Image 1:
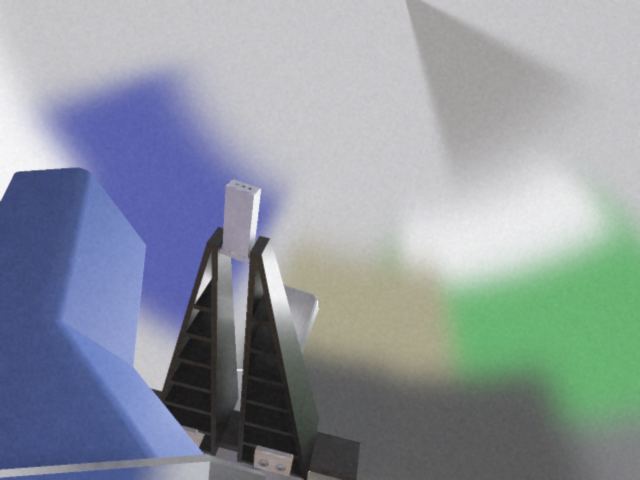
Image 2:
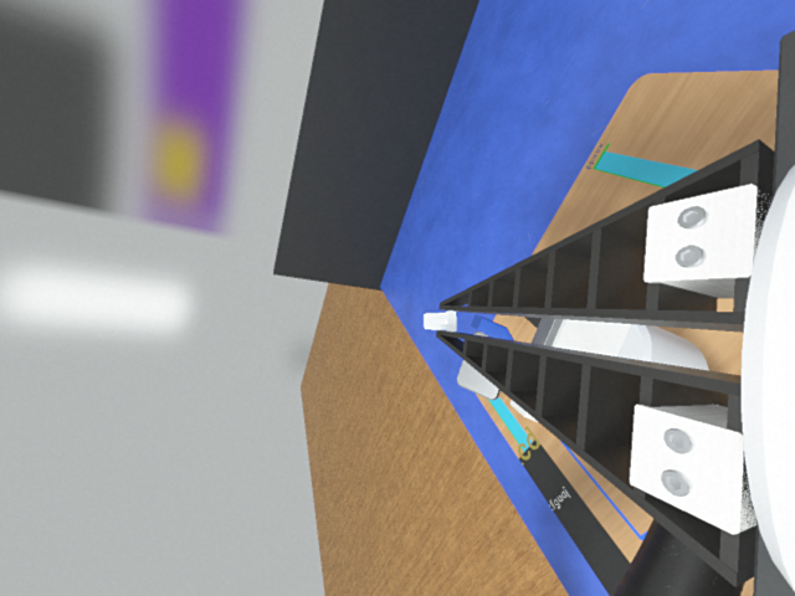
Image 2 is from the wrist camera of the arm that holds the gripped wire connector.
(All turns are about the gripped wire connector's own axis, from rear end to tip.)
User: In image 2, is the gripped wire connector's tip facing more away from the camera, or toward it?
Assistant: Away
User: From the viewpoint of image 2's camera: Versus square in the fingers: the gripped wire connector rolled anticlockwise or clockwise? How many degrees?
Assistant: Anticlockwise, 6.8 deg
